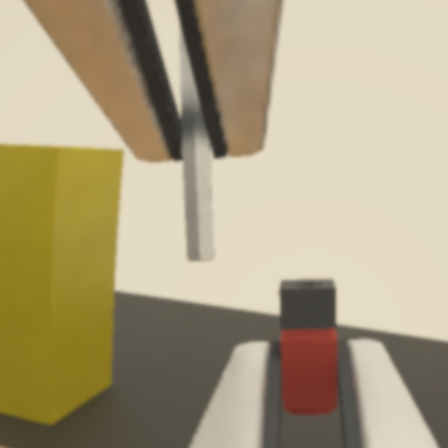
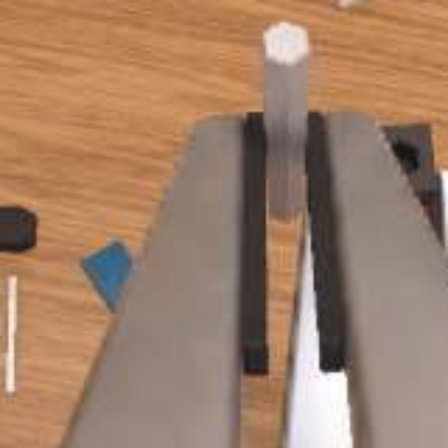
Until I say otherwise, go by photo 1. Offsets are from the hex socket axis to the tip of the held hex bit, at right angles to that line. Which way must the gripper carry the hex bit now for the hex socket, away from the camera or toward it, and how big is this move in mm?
Away from the camera, 7.3 mm.
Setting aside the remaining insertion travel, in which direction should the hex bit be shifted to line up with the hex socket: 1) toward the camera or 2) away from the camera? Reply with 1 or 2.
2
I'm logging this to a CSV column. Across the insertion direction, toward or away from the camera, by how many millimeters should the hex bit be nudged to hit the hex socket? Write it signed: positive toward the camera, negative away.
-7.3
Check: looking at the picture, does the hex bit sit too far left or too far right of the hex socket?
Too far left
